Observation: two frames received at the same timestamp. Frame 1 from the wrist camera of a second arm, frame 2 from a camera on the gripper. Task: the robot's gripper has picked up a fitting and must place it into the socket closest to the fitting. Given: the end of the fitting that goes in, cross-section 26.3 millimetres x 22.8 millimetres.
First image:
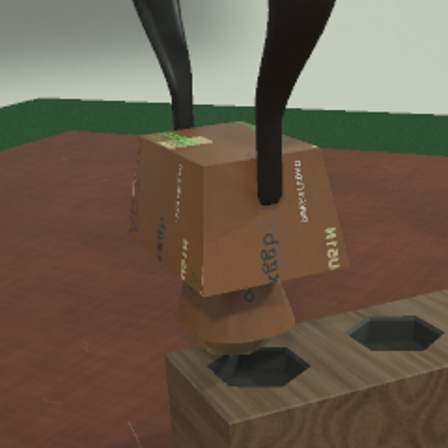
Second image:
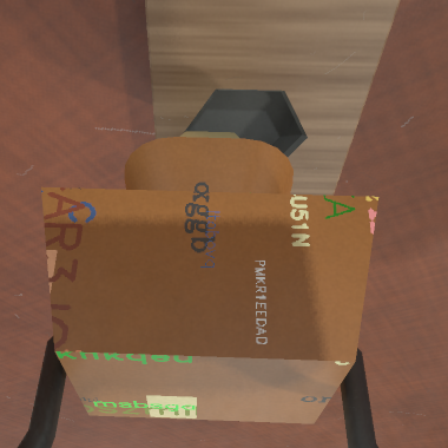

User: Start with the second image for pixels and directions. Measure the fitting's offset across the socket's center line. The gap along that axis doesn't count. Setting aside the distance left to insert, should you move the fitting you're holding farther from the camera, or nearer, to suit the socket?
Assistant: Nearer
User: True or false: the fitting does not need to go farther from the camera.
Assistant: True
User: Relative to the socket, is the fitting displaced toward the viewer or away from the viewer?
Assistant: Away from the viewer
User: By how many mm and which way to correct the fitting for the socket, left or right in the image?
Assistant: 8.4 mm right
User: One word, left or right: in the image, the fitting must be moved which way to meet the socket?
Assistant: right
